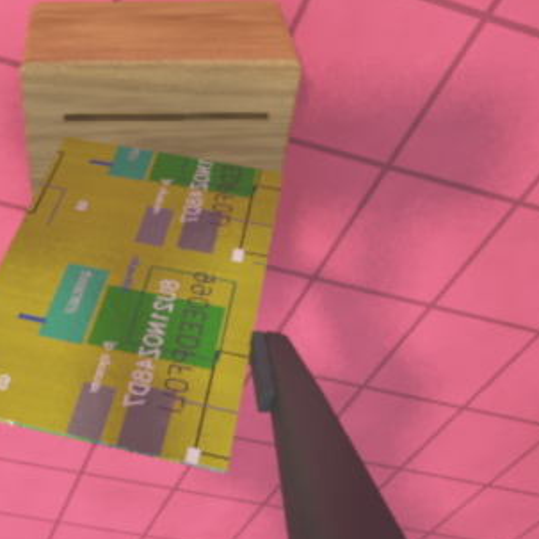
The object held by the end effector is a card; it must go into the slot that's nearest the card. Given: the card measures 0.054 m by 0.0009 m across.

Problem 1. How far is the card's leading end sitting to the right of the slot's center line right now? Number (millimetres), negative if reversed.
0.4
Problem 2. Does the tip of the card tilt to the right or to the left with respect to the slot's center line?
right
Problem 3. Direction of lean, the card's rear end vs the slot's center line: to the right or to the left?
left
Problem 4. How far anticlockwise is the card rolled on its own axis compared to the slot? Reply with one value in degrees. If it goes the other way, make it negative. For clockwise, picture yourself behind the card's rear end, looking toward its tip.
-2
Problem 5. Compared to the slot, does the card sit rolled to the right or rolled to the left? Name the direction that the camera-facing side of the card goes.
right
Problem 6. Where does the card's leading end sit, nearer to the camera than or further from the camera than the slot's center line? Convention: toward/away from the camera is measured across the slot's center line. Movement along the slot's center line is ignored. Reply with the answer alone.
nearer
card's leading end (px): (171, 155)
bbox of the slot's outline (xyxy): [64, 113, 269, 122]
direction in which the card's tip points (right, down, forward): [0.26, -0.75, 0.61]
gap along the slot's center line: 23.5 mm
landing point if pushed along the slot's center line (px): (167, 105)
